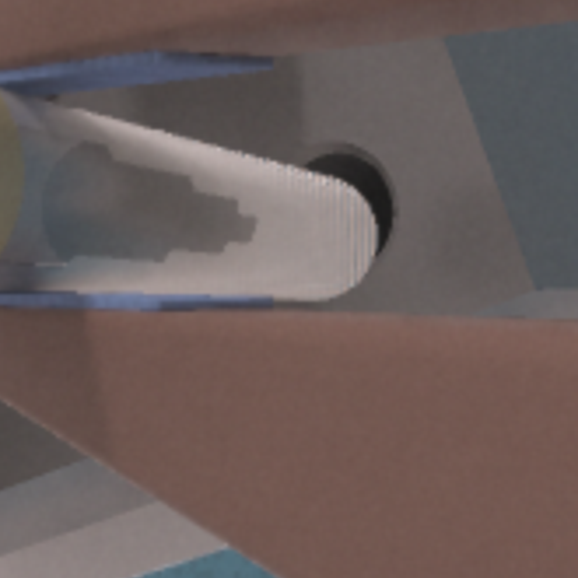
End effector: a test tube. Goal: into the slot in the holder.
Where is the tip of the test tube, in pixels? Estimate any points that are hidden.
(315, 237)

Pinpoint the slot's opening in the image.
(331, 213)

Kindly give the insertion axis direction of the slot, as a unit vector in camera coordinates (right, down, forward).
[0.67, 0.00, 0.74]

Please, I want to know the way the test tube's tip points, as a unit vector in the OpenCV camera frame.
[0.45, 0.03, 0.89]

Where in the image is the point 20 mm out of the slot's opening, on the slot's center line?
(224, 210)

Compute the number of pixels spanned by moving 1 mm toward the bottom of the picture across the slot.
10.2

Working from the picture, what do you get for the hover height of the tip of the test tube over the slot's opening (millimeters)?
15.7 mm

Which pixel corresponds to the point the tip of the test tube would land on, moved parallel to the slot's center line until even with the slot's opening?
(395, 238)

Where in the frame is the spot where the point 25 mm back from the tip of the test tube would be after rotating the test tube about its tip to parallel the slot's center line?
(165, 236)

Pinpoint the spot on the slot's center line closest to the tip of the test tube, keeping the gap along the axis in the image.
(249, 211)

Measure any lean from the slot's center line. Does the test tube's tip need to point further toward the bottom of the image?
No

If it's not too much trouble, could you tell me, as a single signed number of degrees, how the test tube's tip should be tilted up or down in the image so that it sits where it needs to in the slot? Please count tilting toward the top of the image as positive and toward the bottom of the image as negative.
+1.9°

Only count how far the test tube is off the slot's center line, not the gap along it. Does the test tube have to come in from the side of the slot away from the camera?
No

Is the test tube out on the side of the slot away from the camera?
No

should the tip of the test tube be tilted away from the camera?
no

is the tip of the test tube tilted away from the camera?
yes

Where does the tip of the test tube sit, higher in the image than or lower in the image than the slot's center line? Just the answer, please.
Lower

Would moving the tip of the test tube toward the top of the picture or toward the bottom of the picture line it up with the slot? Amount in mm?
Up, 2.3 mm
